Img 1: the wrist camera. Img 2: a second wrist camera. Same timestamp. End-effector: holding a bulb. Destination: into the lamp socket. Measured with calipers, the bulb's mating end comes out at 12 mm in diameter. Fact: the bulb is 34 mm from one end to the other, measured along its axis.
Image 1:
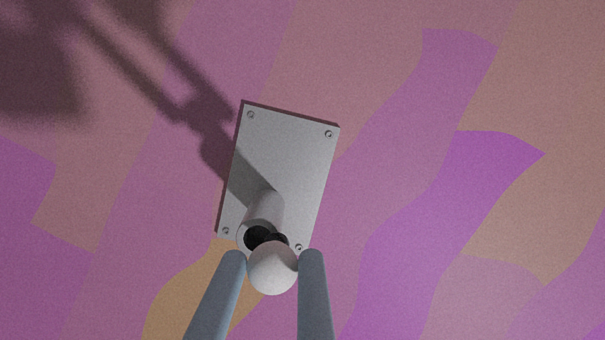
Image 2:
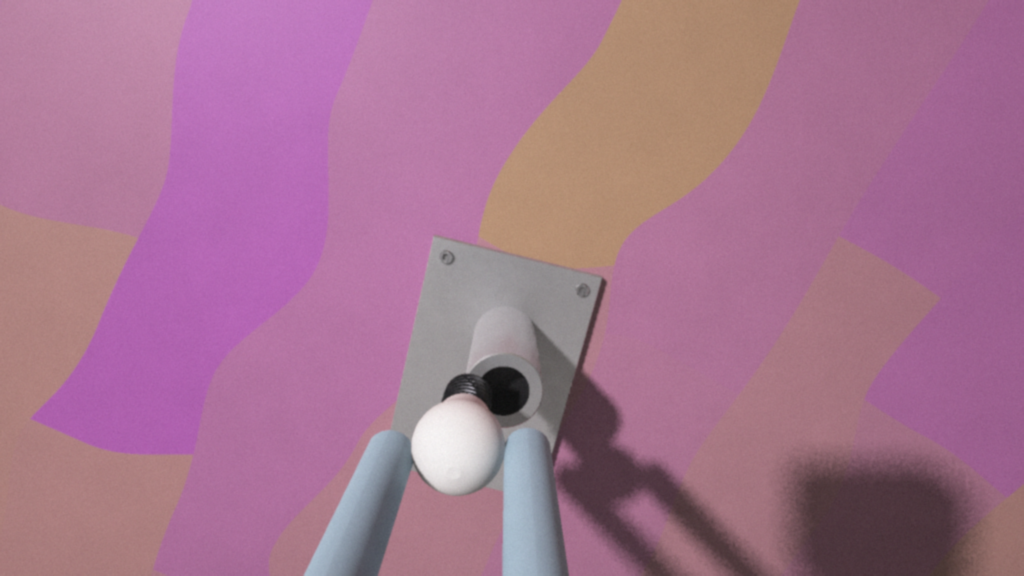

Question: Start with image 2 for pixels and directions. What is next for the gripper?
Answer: Swing the bulb's rear end 4 degrees to the near side, pivoting on its leading end. Shift the bulb 0.9 cm right. Then guide it straight in.
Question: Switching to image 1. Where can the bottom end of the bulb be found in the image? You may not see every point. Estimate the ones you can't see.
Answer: (276, 244)
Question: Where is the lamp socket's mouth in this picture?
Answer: (257, 239)
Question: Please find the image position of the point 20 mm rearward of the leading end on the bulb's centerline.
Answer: (273, 262)
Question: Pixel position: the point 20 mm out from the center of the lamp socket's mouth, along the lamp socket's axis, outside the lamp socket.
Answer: (251, 259)
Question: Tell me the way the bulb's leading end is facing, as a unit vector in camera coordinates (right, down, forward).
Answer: [-0.03, -0.14, 0.99]
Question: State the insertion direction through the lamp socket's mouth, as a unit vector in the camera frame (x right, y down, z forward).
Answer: [-0.01, -0.21, 0.98]
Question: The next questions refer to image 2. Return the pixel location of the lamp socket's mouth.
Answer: (503, 391)
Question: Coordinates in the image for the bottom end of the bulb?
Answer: (468, 394)
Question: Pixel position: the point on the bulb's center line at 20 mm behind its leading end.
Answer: (460, 435)
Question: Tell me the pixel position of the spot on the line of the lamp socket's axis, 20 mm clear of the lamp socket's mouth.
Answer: (502, 425)
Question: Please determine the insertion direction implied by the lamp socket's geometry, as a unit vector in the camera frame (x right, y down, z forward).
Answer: [-0.01, -0.21, 0.98]
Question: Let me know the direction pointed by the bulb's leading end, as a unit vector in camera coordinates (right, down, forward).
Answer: [0.01, -0.27, 0.96]
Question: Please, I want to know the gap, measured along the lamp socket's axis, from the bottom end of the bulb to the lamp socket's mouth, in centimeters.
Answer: 0.4
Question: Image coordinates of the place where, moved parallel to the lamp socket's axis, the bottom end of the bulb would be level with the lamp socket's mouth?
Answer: (469, 388)
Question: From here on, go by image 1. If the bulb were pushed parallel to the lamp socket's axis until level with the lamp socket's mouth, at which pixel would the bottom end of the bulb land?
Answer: (276, 240)
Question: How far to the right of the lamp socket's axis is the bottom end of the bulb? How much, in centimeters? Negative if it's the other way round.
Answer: 0.9
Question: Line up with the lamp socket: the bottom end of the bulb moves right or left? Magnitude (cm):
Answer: 0.9 cm left
